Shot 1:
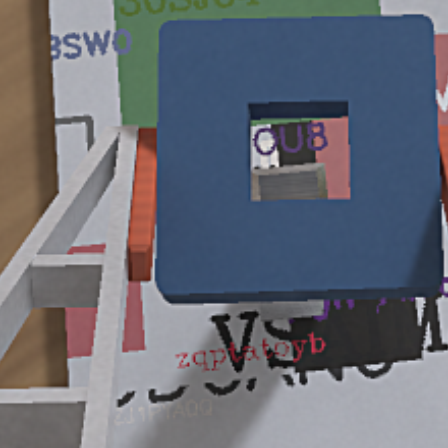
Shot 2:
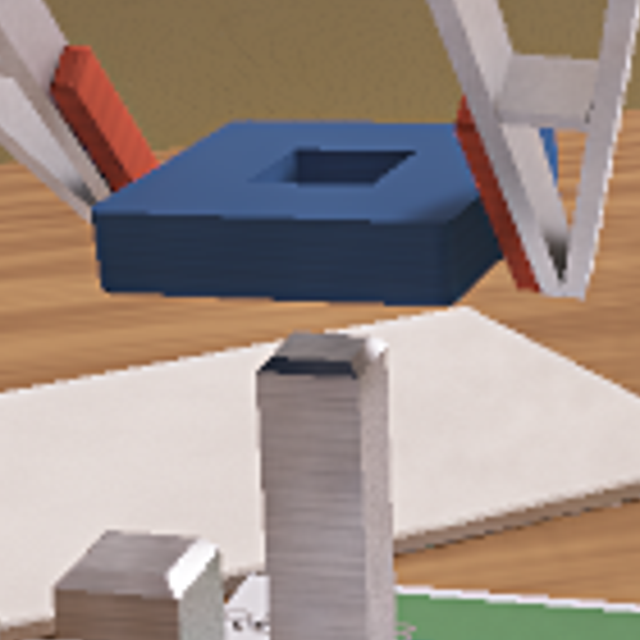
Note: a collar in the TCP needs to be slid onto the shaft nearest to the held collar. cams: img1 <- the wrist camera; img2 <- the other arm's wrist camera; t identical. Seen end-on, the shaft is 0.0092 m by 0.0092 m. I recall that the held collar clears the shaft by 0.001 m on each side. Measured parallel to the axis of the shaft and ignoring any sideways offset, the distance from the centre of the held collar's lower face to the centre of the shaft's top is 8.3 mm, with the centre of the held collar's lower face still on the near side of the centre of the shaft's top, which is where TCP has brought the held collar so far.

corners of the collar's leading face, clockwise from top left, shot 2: (94, 294), (241, 193), (563, 203), (453, 309)
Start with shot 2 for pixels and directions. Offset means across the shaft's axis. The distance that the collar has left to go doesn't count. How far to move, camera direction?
1.5 mm toward the camera.
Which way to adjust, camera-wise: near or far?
Near.
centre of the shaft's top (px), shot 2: (321, 346)
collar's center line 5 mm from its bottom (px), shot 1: (299, 154)
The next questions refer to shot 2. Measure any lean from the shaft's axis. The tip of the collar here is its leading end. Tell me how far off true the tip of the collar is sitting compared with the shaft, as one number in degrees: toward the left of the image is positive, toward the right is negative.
-2°
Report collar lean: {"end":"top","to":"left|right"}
{"end":"top","to":"left"}
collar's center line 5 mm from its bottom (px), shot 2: (333, 189)
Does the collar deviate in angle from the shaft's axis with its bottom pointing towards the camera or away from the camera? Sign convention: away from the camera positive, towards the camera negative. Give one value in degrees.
0
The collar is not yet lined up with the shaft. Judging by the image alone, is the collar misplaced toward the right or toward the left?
Toward the right
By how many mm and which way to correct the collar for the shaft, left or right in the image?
1.9 mm left
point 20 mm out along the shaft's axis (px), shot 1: (290, 156)
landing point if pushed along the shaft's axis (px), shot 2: (342, 339)
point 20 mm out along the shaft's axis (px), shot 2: (311, 116)
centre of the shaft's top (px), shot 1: (290, 201)
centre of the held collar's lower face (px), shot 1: (300, 165)
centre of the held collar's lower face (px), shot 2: (338, 246)
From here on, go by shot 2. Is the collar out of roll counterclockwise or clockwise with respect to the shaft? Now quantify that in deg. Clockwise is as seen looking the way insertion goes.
clockwise, 5°
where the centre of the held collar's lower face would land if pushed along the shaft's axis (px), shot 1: (299, 183)
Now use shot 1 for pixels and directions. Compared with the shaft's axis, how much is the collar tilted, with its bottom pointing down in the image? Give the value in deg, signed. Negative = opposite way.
-1
